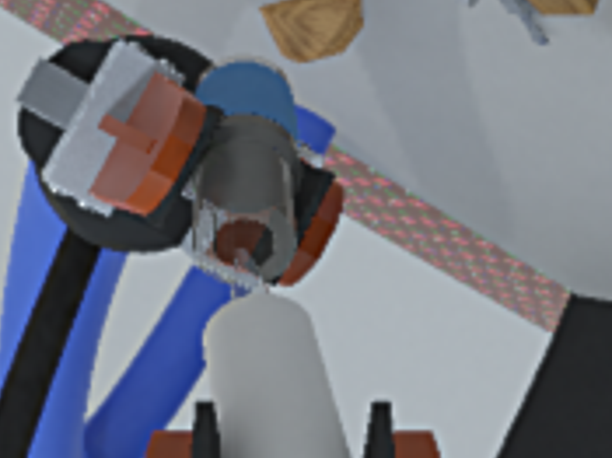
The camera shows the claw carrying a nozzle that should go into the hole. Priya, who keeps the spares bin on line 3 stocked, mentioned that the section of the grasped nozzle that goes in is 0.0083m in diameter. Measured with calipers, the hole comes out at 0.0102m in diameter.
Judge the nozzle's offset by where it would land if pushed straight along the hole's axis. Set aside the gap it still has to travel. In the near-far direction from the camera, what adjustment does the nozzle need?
Move it farther from the camera.

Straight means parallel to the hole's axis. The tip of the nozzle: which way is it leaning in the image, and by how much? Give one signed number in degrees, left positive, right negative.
7°

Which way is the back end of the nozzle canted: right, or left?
It's canted right.
